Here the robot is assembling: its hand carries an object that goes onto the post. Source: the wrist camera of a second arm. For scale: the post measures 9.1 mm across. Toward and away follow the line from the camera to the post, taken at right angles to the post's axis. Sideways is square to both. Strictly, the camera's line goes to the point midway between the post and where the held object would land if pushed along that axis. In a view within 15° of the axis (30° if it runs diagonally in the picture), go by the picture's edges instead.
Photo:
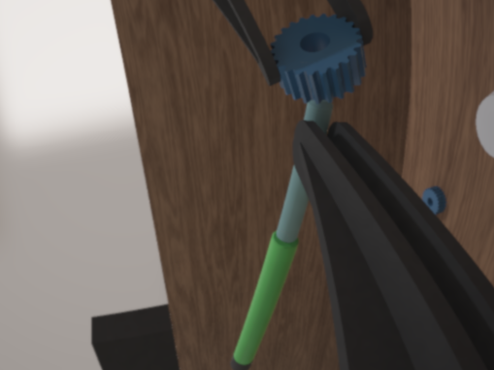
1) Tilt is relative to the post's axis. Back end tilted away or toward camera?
toward

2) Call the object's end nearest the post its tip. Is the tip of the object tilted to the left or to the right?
The tip is tilted to the right.

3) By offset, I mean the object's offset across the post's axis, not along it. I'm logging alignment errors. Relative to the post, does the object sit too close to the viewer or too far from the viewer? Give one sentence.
It sits too close to the viewer.

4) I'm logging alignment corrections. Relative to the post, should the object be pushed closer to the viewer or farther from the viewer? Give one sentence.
It should be pushed farther from the viewer.

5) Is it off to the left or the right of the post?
left
